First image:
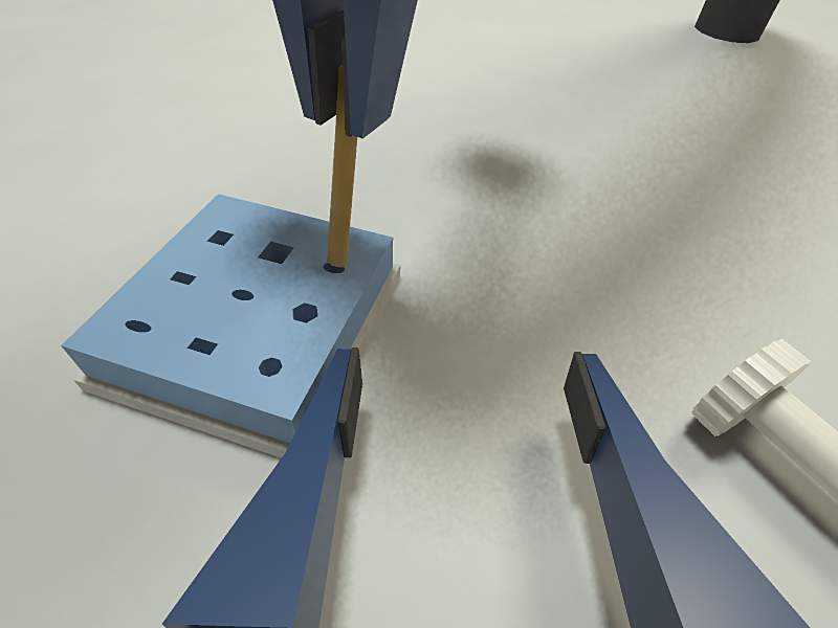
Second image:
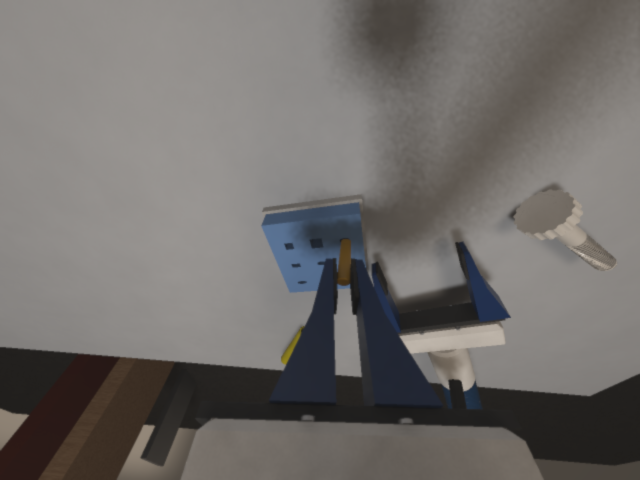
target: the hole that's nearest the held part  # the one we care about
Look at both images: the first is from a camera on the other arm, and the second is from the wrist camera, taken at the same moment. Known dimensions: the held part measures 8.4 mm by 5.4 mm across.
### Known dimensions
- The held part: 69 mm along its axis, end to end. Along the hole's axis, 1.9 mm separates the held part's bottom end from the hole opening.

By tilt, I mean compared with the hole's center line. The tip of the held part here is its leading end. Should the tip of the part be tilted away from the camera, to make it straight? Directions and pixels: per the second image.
No

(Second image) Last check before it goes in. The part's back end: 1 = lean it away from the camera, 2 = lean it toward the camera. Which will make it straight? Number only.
1

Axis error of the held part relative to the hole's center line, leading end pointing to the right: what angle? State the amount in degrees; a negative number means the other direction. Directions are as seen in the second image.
2

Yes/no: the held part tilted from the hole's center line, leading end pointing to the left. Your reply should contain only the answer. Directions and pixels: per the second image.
No

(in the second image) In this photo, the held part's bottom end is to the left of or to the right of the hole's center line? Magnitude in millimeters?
Right, 1 mm

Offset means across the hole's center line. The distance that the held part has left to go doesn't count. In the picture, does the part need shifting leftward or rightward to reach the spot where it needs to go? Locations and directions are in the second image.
It needs shifting leftward.
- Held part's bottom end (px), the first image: (336, 264)
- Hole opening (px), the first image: (333, 267)
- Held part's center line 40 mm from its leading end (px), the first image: (344, 158)
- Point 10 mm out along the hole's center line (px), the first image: (331, 248)
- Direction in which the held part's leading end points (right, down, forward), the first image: [-0.15, 0.86, 0.48]
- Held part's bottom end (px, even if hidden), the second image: (346, 241)
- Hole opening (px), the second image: (344, 240)
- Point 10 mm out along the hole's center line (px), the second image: (345, 248)
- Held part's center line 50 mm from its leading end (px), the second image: (344, 268)
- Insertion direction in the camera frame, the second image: [0.06, -0.65, 0.76]
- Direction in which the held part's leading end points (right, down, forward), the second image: [0.13, -0.35, 0.93]
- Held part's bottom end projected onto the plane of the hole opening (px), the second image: (346, 240)
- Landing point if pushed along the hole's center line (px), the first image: (337, 267)
